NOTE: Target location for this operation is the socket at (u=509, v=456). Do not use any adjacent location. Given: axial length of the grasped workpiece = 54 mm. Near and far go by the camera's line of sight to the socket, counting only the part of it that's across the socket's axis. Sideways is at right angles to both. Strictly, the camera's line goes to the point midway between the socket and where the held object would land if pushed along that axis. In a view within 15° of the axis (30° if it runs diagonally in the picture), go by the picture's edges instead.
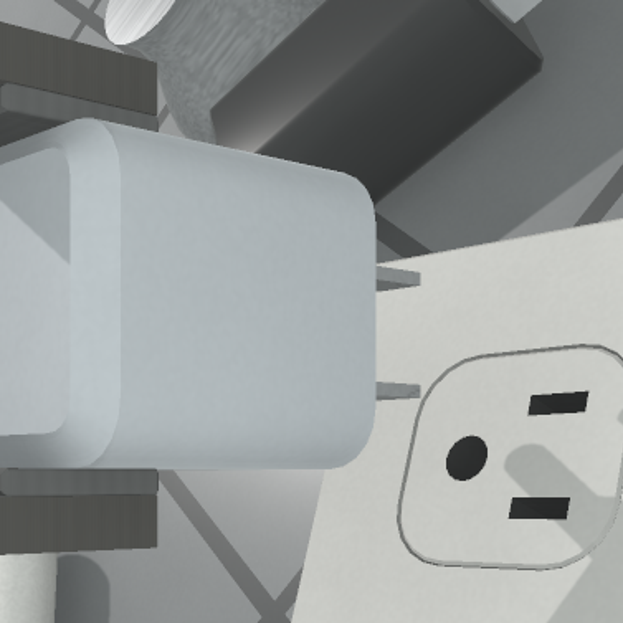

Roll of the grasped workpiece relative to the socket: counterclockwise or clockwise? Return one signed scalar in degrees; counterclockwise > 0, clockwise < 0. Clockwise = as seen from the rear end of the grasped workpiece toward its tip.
-1
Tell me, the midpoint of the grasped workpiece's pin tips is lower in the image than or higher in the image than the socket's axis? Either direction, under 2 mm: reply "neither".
Higher
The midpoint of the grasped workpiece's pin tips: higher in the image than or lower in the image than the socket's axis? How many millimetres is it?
Higher, 2.6 mm
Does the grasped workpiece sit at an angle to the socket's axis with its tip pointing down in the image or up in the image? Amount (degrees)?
Up, 17°
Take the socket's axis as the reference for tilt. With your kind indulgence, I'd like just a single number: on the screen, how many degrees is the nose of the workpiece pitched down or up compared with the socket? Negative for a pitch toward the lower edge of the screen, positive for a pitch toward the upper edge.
+17°
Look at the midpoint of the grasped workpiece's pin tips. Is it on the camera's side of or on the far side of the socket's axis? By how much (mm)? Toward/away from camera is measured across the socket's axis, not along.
Far side, 14.2 mm
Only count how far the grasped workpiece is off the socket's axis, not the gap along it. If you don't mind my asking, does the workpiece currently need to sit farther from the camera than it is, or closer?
closer
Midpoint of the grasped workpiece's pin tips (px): (365, 341)
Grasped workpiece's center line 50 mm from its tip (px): (15, 307)
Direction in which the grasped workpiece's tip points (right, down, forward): [0.79, 0.00, 0.61]
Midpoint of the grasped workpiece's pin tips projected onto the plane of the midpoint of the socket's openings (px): (444, 390)
